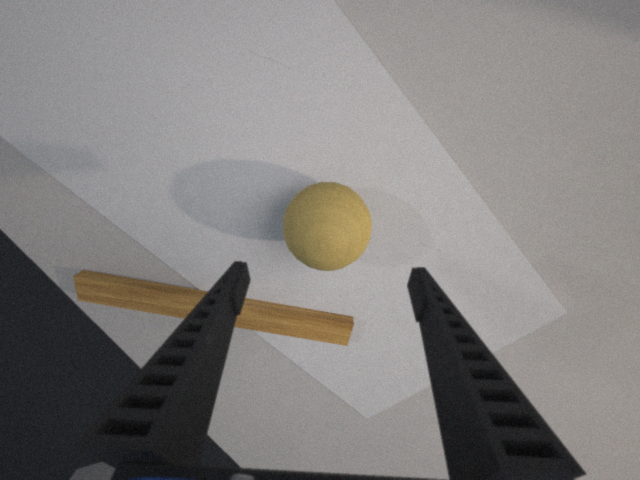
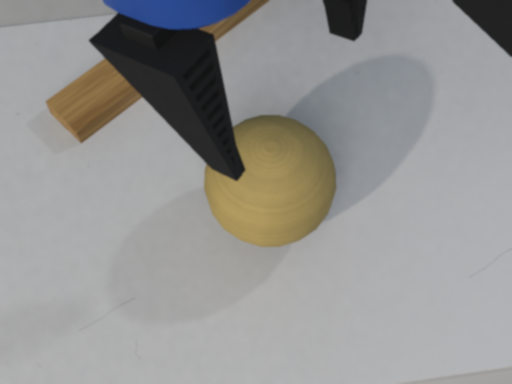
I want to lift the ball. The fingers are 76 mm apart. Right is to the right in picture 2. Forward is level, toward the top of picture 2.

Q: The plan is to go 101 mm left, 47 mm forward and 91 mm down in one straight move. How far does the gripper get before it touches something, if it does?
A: All the way
